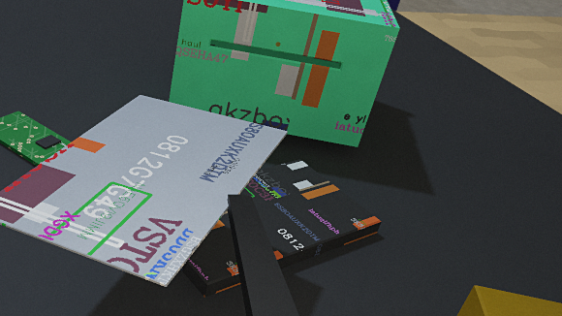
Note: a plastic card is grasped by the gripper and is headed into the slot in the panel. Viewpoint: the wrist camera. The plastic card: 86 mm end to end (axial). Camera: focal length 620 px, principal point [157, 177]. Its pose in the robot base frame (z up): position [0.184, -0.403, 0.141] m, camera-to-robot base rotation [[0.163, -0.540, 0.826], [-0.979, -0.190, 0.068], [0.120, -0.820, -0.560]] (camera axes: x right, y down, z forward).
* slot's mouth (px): [275, 54]
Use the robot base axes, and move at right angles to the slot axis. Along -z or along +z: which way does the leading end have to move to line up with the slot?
-z
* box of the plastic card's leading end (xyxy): [143, 95, 283, 132]
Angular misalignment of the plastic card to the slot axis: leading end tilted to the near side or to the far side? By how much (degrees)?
far side, 2.9°
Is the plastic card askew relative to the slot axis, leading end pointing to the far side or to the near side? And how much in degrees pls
far side, 2.9°
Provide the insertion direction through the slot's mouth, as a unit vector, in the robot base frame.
[1.00, 0.00, 0.00]
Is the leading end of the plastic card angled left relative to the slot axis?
no
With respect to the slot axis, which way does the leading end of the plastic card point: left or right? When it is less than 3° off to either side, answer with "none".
right
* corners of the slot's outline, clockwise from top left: [211, 40], [342, 63], [340, 69], [209, 46]
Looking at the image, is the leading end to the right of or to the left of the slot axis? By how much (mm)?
left, 21.8 mm
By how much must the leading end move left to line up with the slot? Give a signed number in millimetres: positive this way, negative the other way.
-21.8
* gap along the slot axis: 66.6 mm
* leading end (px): [210, 113]
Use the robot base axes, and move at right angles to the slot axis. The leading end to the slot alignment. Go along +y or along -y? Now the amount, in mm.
-y, 22.0 mm
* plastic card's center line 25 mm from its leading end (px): [177, 142]
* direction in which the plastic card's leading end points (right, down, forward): [0.46, -0.44, 0.77]
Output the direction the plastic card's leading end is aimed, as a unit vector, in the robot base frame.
[0.95, -0.32, -0.02]
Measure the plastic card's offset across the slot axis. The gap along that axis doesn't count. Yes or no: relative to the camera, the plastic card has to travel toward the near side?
No
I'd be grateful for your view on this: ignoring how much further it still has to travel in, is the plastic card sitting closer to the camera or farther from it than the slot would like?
closer
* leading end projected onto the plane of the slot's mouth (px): [224, 42]
